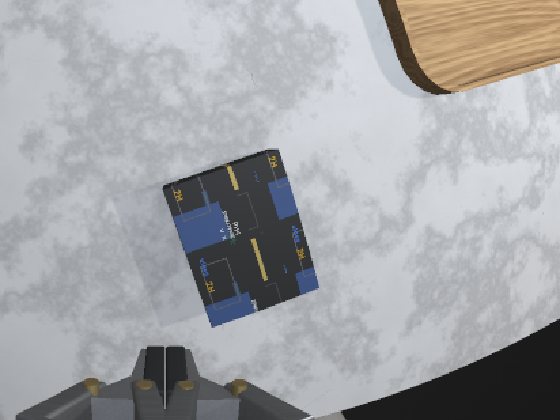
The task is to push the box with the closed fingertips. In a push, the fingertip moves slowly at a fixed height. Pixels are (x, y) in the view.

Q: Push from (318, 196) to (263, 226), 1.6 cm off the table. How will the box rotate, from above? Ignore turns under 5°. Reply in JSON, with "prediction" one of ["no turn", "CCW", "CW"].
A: {"prediction": "no turn"}

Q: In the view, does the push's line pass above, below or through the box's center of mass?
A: Through it

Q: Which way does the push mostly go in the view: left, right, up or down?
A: left
